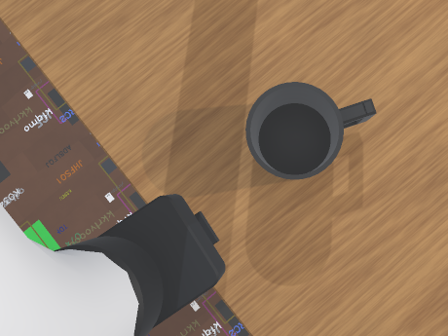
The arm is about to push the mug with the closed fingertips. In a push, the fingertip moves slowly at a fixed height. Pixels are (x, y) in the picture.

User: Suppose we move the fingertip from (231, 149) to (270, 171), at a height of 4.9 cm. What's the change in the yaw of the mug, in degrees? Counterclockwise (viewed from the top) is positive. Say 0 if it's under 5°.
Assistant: 31
